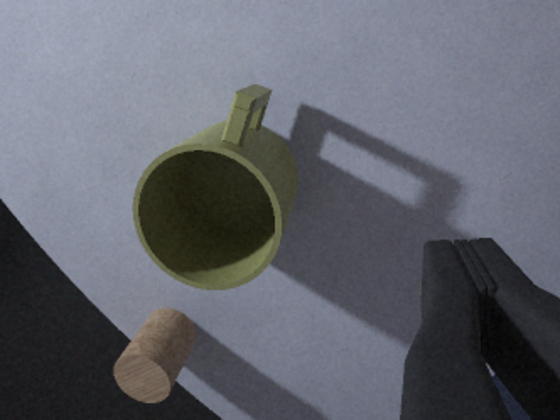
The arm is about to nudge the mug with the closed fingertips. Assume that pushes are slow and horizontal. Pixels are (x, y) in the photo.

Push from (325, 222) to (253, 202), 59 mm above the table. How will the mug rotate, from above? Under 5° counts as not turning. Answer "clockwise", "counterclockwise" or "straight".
straight
